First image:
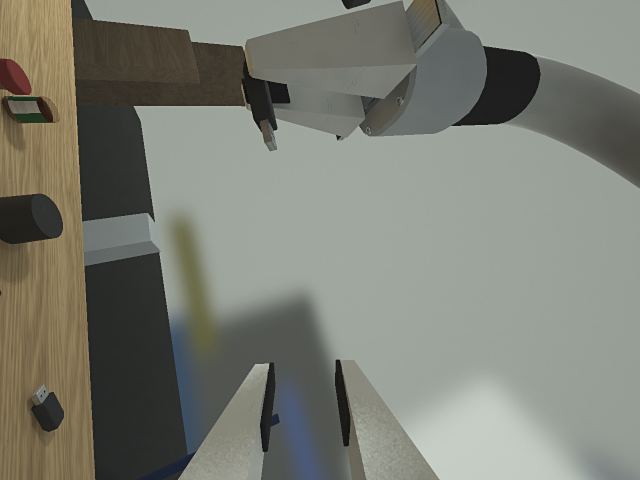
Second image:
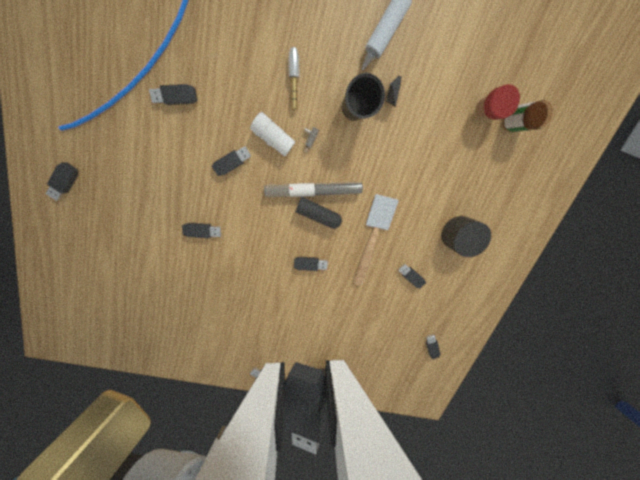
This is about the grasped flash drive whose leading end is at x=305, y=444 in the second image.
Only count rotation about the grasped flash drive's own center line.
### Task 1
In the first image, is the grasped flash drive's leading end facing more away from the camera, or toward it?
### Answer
toward
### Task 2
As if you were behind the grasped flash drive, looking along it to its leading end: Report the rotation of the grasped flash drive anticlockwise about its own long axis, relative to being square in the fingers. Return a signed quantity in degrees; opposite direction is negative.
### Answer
-24
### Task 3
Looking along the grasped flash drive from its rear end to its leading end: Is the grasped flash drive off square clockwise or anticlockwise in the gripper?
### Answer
clockwise
